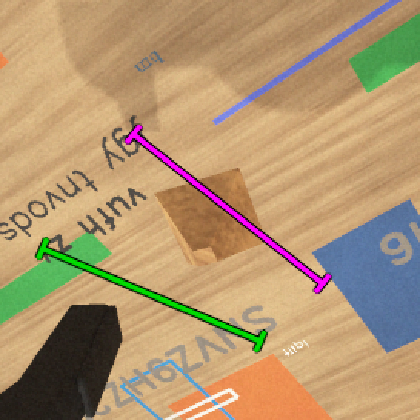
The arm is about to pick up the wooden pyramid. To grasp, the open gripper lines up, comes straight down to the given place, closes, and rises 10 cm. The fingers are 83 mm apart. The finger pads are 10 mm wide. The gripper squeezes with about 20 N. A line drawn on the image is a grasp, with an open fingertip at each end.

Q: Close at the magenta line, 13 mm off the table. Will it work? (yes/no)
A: no
